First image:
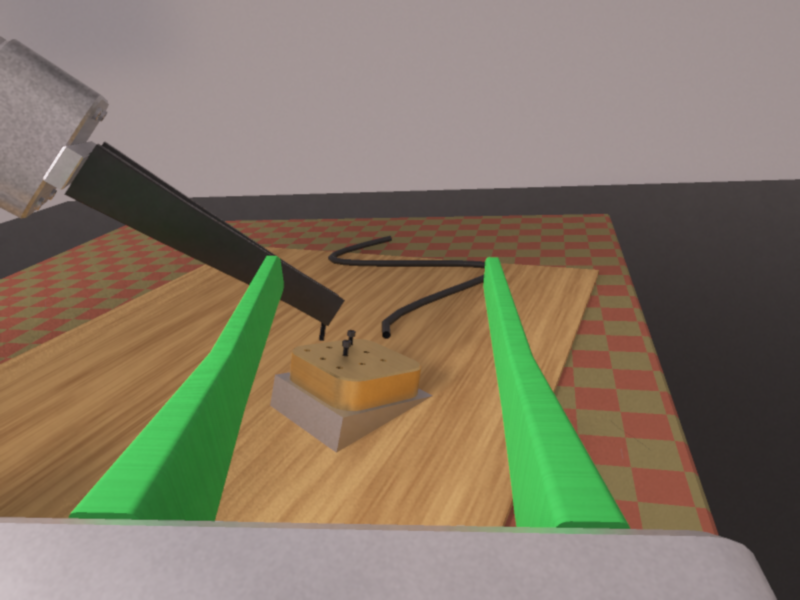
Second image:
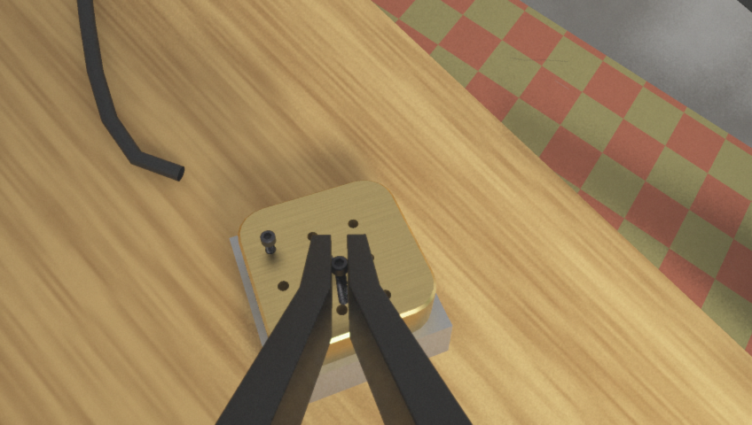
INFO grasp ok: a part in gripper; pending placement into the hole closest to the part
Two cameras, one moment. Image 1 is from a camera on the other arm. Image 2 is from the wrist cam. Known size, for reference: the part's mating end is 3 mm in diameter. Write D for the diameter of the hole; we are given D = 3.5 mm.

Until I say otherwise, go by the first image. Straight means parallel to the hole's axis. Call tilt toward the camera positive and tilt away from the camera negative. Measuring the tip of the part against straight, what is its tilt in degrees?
+3°
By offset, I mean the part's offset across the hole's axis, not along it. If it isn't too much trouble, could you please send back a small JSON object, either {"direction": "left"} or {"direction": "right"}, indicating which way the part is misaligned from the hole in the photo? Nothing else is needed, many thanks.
{"direction": "left"}
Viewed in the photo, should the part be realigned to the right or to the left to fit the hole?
Right
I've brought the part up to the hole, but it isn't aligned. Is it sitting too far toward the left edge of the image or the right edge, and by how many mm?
The left edge, 1.7 mm
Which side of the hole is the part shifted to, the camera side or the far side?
The camera side, 1.2 mm.
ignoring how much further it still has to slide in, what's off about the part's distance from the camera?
it's too close
